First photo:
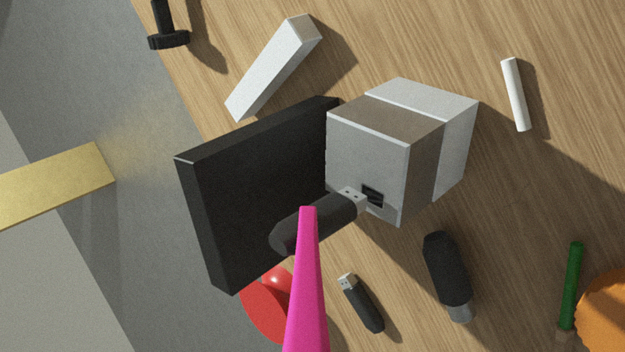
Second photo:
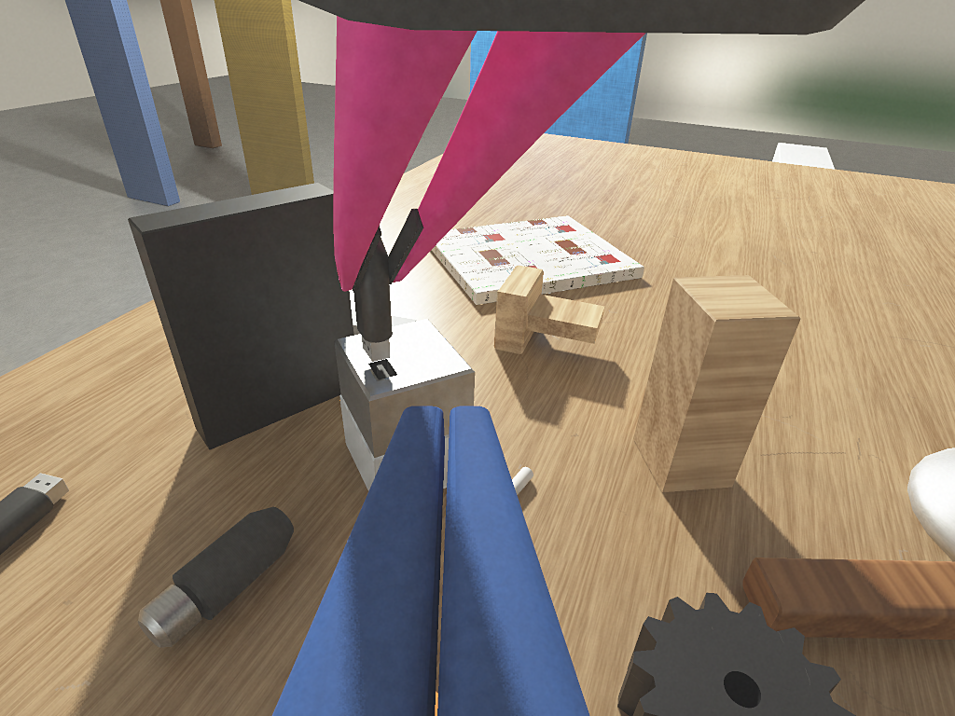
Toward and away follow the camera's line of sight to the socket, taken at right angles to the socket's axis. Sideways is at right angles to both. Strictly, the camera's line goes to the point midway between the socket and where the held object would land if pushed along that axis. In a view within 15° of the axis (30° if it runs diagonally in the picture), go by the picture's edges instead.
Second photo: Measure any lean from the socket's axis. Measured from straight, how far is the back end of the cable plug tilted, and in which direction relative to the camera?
3°, away from the camera

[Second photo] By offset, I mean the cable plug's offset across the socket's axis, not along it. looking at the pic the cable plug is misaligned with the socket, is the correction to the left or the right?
to the right

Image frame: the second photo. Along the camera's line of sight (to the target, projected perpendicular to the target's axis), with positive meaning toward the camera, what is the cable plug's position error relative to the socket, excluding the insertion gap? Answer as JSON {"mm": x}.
{"mm": -4}
